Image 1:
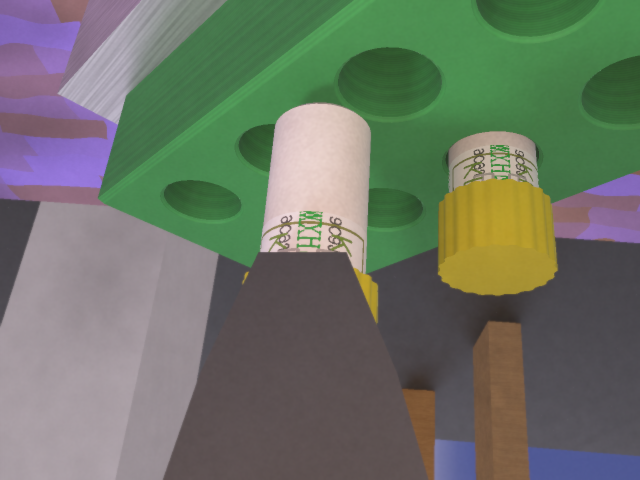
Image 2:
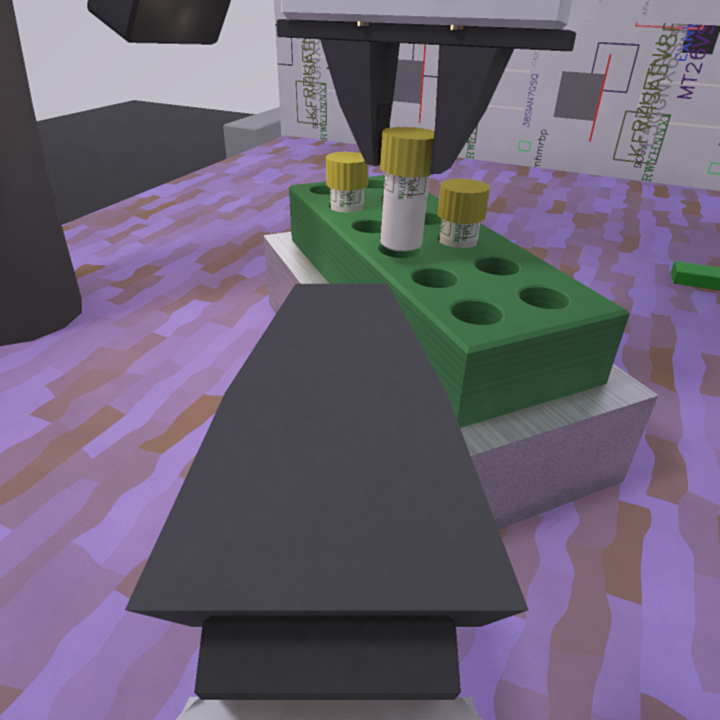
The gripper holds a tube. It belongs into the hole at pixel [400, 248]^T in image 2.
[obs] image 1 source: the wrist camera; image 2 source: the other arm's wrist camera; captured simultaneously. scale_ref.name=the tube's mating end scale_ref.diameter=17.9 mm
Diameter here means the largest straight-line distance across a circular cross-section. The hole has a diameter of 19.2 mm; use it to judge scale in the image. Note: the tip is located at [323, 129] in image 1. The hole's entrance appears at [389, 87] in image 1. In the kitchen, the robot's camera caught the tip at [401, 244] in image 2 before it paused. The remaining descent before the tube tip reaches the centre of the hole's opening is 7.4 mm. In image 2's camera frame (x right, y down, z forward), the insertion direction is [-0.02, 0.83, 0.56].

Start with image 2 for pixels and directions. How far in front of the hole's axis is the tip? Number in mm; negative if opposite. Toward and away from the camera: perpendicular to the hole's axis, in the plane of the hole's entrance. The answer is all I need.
12.5
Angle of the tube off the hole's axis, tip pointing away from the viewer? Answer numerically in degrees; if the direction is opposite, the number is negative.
0
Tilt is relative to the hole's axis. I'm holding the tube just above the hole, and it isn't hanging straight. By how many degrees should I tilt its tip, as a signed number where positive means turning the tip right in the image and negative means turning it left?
2°
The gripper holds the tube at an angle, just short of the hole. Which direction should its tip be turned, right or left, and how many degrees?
Right, 2 degrees
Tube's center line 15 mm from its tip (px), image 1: [317, 199]
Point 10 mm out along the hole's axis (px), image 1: [387, 131]
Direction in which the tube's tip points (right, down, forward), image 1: [0.07, -0.89, 0.45]
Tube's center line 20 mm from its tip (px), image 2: [405, 198]
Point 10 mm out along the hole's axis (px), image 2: [401, 228]
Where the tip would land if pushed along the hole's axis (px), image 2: [400, 259]
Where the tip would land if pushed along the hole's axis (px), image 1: [326, 98]
